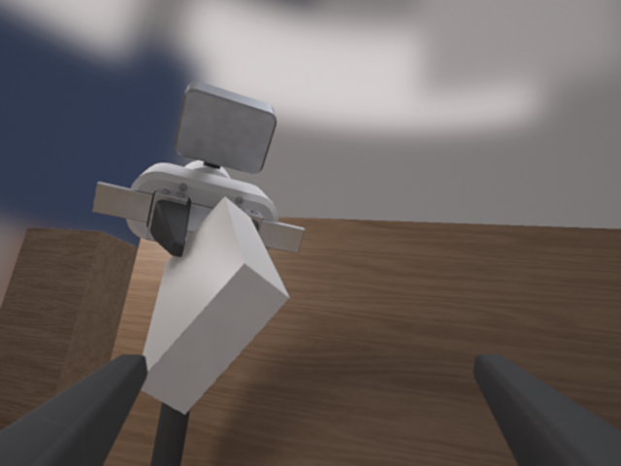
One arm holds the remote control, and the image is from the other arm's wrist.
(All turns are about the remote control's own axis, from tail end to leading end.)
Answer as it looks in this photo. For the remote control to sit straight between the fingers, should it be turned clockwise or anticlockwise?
Anticlockwise
